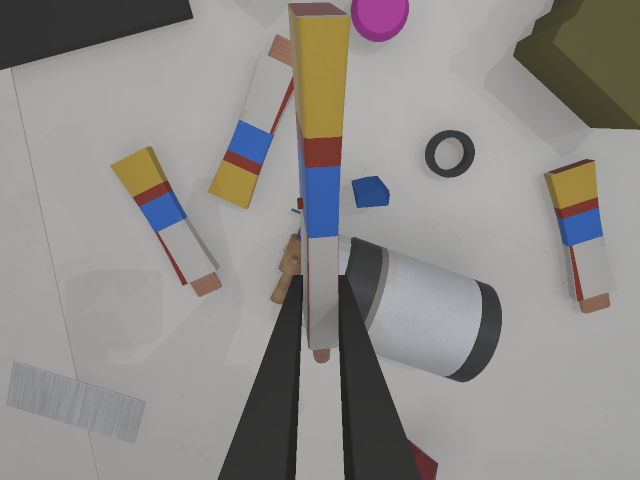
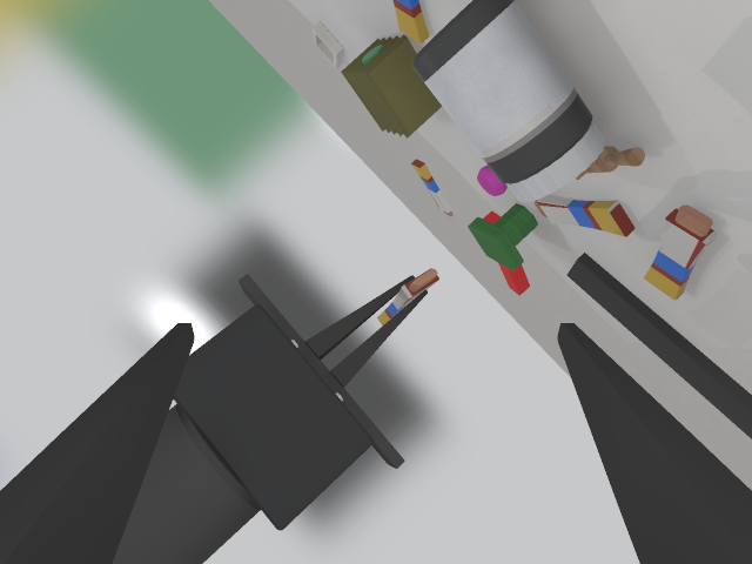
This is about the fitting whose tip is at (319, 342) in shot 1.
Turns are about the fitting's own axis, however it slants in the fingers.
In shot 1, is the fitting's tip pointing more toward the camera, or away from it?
away

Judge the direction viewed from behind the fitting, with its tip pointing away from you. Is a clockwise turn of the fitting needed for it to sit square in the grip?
yes

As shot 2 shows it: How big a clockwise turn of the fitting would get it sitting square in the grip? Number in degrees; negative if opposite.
-8
